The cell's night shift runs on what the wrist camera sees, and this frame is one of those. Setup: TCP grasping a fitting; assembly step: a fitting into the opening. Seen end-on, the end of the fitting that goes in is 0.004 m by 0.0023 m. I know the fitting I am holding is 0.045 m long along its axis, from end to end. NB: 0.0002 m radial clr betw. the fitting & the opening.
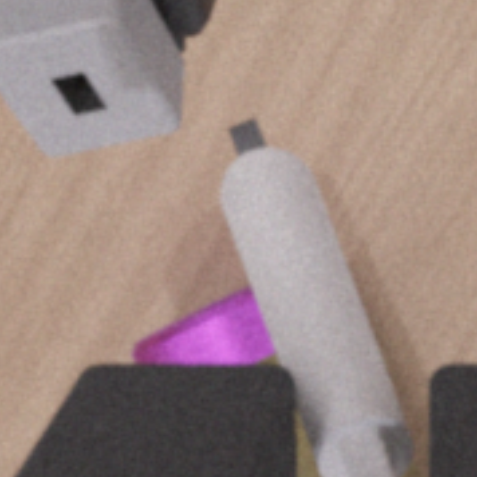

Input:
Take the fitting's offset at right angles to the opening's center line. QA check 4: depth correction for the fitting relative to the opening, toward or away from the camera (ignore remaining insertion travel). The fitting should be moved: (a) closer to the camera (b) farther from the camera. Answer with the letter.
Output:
b

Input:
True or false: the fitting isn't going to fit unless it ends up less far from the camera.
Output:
False

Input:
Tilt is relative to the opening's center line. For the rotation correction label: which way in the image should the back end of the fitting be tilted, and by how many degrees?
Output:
Left, 14°

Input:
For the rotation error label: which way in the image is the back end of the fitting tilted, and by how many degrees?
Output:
Right, 14°

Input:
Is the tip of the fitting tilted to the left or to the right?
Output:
The tip is tilted to the left.

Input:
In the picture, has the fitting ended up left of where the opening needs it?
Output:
No

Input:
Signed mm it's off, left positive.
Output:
-13.3 mm

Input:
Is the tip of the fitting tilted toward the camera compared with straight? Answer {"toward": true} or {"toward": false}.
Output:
{"toward": false}

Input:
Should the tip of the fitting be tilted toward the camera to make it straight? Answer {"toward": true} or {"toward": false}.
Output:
{"toward": true}
